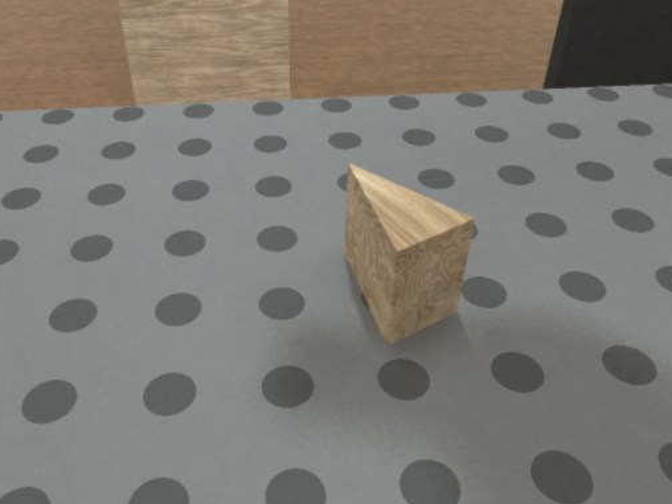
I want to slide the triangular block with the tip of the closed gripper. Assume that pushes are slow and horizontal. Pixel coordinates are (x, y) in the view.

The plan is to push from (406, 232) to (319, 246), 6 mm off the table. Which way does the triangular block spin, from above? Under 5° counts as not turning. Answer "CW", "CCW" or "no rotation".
CCW
